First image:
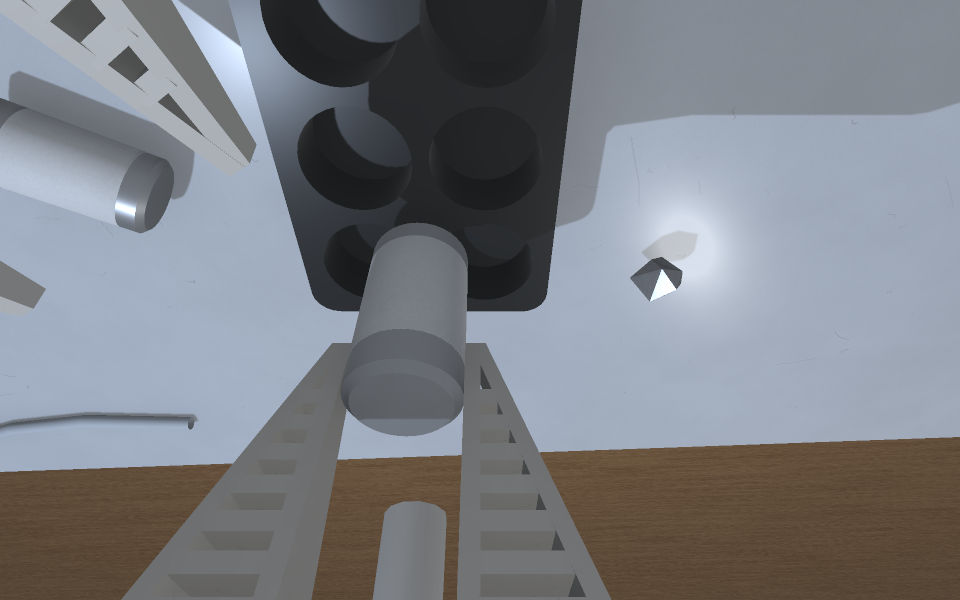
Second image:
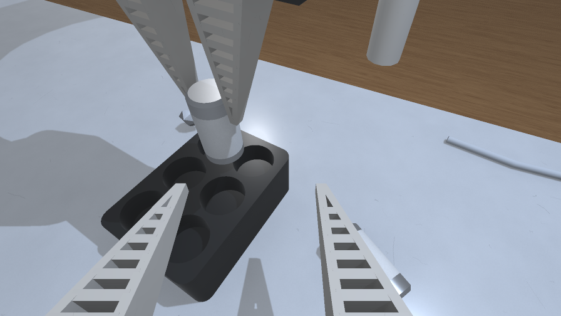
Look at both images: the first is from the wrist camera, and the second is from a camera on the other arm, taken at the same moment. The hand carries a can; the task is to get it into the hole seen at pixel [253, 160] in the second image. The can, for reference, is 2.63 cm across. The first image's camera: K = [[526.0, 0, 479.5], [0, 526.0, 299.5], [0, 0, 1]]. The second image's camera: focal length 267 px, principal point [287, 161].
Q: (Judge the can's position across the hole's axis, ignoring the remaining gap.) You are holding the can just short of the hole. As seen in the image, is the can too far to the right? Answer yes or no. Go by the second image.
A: No

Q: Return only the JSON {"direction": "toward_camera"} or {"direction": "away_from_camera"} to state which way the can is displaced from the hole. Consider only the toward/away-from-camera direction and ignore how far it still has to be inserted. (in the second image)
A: {"direction": "away_from_camera"}
